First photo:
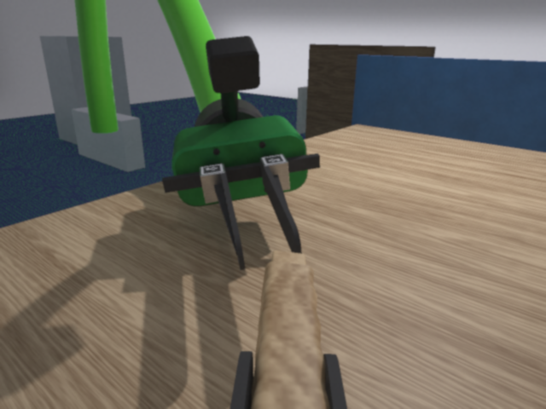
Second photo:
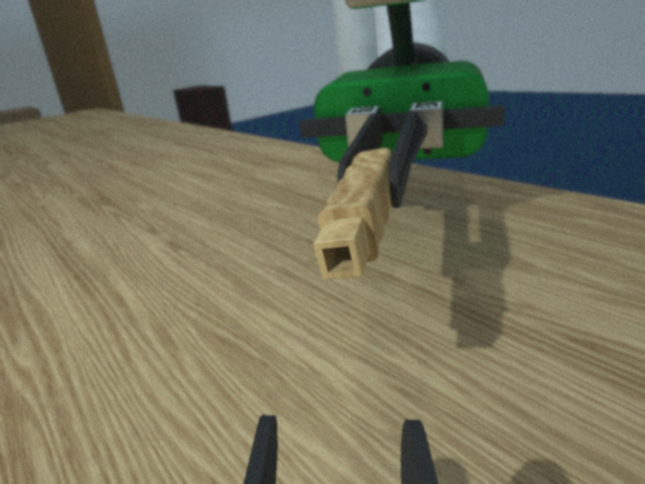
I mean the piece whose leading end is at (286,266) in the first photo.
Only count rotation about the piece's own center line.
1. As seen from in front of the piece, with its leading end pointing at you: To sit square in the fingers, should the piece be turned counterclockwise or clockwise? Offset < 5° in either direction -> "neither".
Clockwise
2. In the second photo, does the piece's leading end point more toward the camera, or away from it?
Toward
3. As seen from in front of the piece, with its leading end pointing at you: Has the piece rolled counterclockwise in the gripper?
Yes
